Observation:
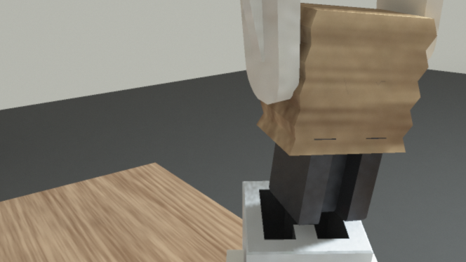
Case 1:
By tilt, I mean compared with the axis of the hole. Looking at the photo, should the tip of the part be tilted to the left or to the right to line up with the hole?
To the right.
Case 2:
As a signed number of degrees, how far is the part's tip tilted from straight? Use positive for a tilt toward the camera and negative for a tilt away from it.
+11°
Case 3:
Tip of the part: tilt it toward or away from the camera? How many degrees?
Away, 11°
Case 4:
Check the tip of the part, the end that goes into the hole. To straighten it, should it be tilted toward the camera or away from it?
Away from it
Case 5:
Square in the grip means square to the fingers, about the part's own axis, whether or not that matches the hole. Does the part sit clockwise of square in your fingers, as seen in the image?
Yes
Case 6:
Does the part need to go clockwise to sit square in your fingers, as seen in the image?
No
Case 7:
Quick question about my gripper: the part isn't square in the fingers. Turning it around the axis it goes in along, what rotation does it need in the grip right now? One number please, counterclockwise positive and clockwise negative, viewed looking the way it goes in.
7°
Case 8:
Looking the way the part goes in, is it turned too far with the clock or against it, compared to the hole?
Against it
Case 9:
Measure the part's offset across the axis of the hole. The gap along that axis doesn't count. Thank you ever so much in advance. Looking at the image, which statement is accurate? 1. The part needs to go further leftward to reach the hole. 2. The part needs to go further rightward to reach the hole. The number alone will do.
1
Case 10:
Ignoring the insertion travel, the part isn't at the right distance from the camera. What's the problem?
It's too close to the camera.
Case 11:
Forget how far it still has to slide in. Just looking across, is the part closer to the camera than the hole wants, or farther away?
closer
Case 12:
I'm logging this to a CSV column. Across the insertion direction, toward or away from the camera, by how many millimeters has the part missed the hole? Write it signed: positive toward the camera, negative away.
0.6
